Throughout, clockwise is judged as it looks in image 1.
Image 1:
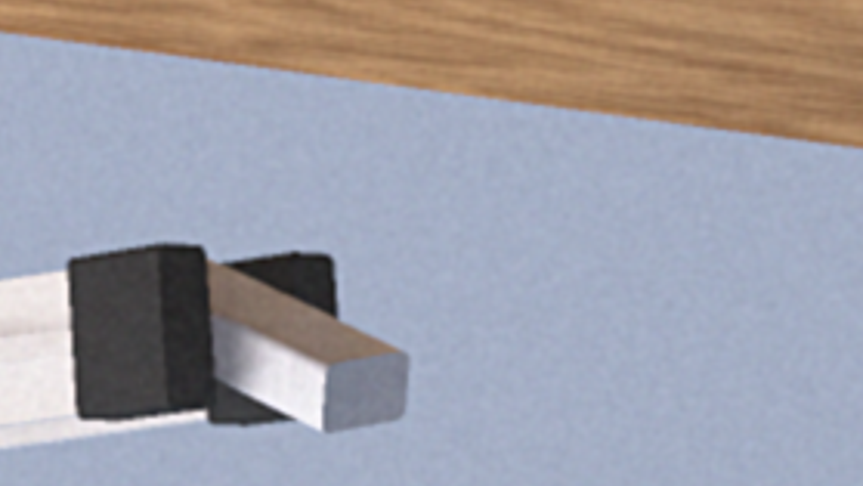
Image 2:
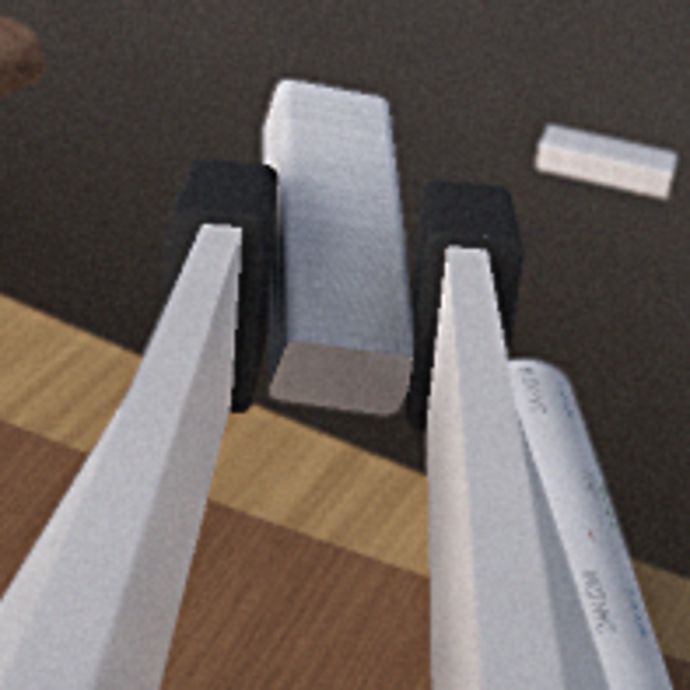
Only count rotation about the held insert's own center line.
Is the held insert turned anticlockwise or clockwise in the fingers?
Anticlockwise
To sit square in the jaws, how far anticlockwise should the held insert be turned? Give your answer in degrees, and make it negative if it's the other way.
-13
